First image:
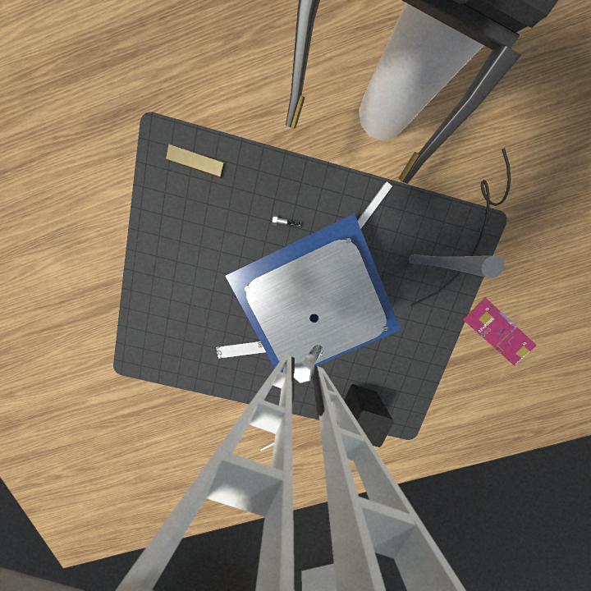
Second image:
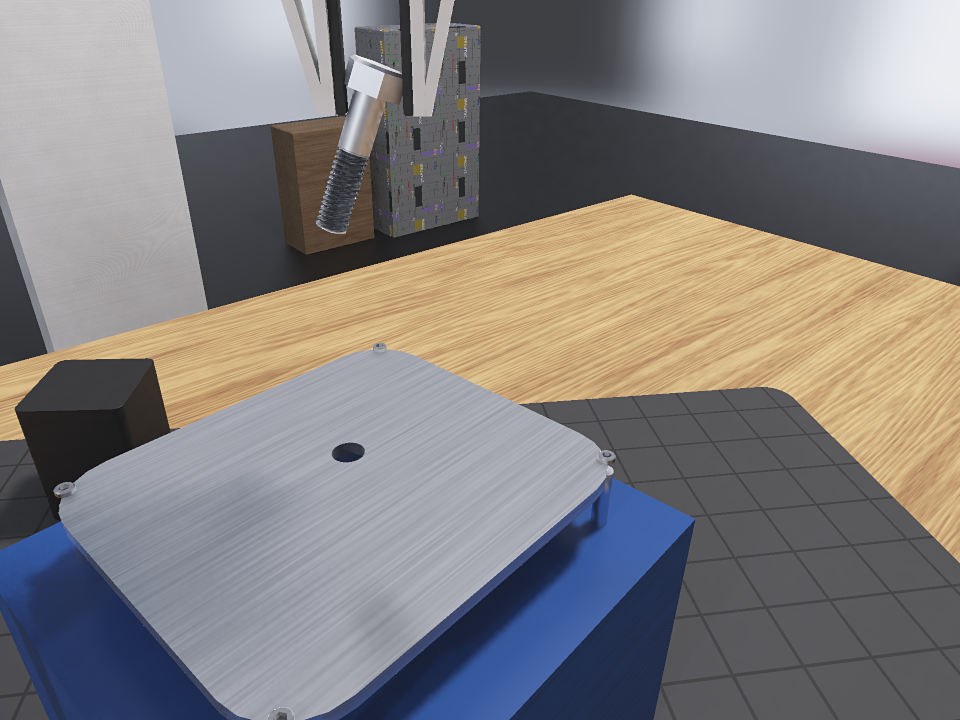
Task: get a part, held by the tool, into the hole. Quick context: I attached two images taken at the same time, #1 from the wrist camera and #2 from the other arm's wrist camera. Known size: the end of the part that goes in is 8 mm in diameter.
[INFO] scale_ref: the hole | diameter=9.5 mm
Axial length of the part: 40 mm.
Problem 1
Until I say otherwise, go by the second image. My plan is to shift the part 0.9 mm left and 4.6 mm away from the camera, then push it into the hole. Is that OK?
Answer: Not yet. That move goes the wrong way. Swing the part's back end 21 degrees left, pivoting on its tip. Shift the part 0.9 mm left and 4.6 mm towards the camera. Then push it straight in.
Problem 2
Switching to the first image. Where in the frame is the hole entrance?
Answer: (314, 318)
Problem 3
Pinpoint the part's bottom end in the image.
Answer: (318, 349)
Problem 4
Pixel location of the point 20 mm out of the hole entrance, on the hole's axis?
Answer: (315, 324)
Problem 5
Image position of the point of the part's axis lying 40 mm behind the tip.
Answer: (301, 372)
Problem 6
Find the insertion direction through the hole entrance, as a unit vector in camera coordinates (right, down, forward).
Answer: [0.00, -0.20, 0.98]
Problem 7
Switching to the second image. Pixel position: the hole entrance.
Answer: (348, 452)
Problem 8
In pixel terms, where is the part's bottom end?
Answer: (330, 228)
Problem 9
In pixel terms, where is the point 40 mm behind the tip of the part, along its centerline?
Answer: (379, 65)
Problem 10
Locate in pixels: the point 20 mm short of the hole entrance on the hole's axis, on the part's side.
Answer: (342, 393)
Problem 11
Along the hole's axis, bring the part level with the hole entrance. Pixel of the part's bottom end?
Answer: (350, 442)
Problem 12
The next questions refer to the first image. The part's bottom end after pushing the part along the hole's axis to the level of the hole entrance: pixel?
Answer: (312, 322)
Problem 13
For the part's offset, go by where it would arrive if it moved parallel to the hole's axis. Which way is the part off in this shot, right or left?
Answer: It's off to the left.
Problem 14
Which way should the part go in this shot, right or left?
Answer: It should go right.
